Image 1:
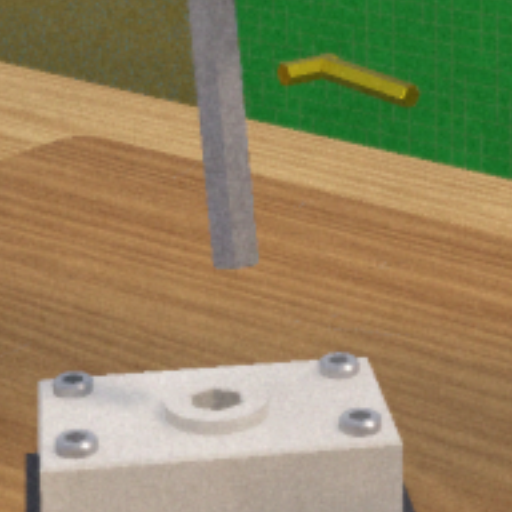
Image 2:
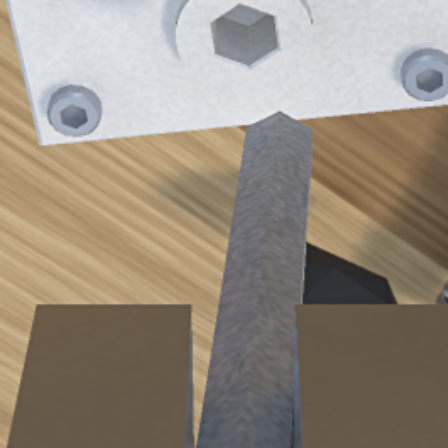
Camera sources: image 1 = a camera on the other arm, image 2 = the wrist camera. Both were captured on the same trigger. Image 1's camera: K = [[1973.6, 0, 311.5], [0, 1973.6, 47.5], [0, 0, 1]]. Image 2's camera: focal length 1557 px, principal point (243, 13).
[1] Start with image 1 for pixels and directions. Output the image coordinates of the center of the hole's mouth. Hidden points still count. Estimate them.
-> (216, 398)

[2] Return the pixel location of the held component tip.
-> (236, 265)

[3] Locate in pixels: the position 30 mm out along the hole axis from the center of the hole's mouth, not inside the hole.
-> (210, 213)

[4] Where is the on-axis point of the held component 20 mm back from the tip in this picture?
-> (223, 133)

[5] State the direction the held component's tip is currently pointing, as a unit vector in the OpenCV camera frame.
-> [0.09, 0.99, 0.09]

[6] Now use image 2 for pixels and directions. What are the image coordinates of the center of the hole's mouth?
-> (244, 36)

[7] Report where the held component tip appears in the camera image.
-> (279, 143)

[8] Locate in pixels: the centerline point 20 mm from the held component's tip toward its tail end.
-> (268, 238)

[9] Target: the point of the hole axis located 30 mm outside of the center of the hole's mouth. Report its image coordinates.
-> (244, 196)

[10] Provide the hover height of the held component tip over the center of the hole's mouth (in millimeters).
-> 21.5

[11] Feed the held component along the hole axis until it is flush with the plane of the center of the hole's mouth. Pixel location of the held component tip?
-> (275, 33)

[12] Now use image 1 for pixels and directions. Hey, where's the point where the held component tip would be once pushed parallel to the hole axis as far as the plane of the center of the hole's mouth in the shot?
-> (239, 396)

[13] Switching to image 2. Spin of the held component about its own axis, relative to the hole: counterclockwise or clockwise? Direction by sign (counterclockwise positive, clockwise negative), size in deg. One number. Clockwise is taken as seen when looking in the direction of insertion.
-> -7.0

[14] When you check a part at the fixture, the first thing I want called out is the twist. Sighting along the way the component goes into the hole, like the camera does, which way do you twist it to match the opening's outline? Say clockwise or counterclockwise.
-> counterclockwise

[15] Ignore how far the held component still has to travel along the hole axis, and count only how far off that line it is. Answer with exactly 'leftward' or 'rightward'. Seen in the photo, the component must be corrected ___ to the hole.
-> leftward

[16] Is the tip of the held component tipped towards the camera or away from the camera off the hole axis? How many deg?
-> 9.8° away

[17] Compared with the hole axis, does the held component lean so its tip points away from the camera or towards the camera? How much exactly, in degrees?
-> 9.8° away
